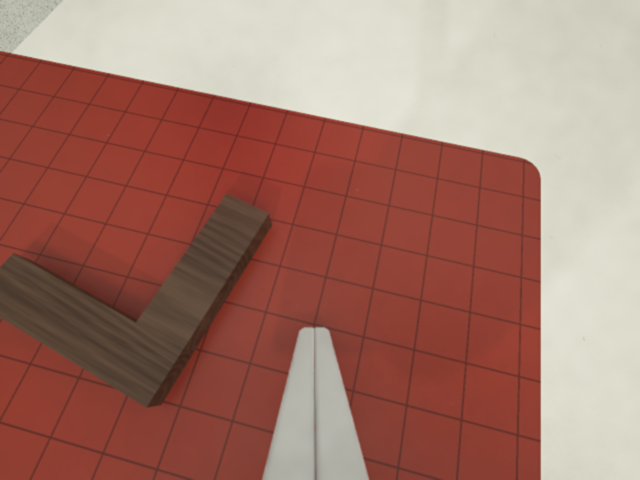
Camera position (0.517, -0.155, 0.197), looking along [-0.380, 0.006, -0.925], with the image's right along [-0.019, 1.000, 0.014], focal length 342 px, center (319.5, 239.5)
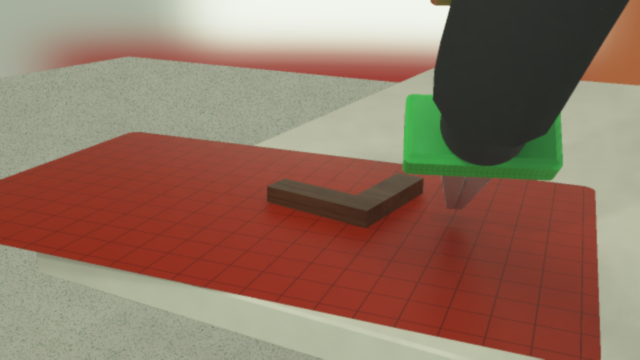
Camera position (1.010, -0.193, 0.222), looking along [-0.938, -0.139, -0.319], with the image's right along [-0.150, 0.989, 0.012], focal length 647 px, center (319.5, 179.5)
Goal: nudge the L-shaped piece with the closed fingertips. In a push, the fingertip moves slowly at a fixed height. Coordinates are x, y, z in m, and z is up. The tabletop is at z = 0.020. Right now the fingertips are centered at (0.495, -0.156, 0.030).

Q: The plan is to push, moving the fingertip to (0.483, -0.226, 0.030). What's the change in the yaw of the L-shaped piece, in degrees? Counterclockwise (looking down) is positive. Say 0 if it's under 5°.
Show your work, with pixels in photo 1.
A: The push goes from (314, 330) to (171, 303).
In photo 1, it goes mostly left.
The center of mass is at (141, 300).
The push's line passes through the center of mass.
Pushing left, through the center of mass, slides it with almost no turn.
Answer: 0
